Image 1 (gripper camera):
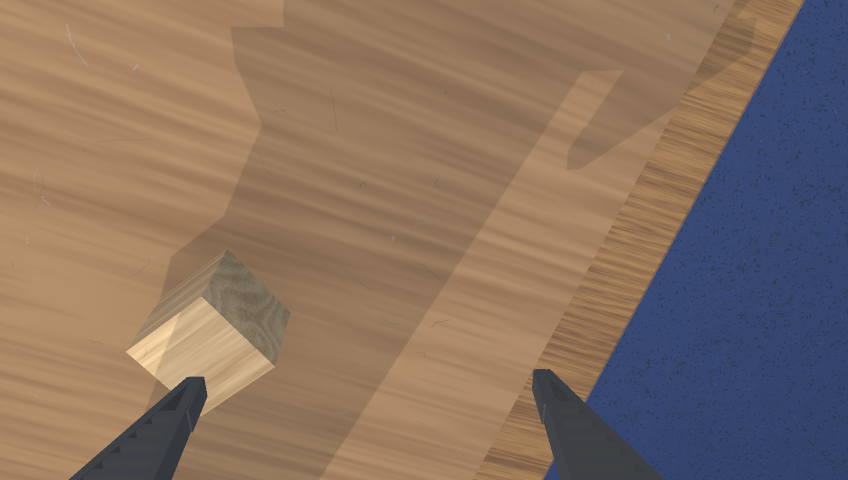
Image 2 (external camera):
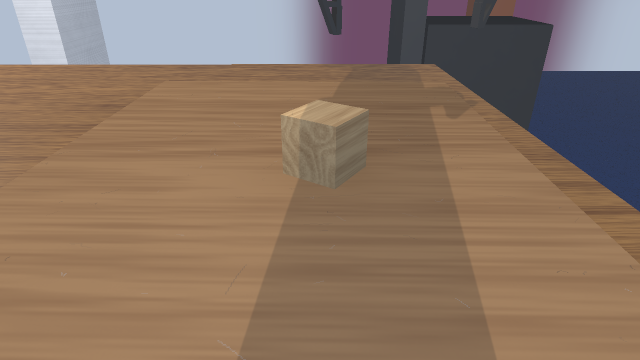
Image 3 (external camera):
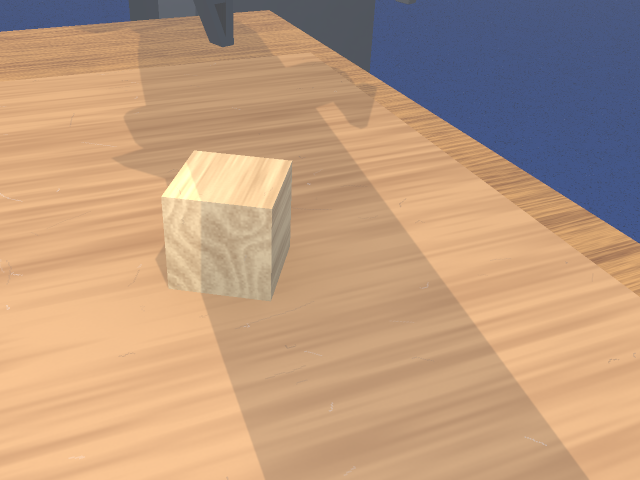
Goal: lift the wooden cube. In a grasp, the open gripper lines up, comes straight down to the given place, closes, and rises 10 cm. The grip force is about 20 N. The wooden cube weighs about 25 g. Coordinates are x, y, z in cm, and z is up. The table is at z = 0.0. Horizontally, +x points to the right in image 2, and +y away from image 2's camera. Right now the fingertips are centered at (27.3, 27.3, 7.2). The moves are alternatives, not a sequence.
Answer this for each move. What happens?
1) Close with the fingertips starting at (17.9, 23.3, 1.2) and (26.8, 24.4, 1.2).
It's held firmly, and lifts cleanly.
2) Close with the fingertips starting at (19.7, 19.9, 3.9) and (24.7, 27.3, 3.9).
The fingers miss it, and close on air.
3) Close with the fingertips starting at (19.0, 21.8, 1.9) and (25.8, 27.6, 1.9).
It's held firmly, and lifts cleanly.
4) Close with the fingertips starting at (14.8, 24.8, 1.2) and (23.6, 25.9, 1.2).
A finger catches its edge, and pushes it aside.
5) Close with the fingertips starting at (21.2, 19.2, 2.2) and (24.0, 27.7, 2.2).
It's held firmly, and lifts cleanly.
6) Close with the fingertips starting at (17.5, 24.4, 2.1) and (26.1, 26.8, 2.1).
It slips out as the fingers close.
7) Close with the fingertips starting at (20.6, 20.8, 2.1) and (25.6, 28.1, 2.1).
It's held firmly, and lifts cleanly.
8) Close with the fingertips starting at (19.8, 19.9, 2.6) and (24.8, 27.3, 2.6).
It's held firmly, and lifts cleanly.
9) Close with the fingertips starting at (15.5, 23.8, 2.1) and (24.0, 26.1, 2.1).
It slips out as the fingers close.
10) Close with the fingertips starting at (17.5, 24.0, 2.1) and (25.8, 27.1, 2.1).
It slips out as the fingers close.
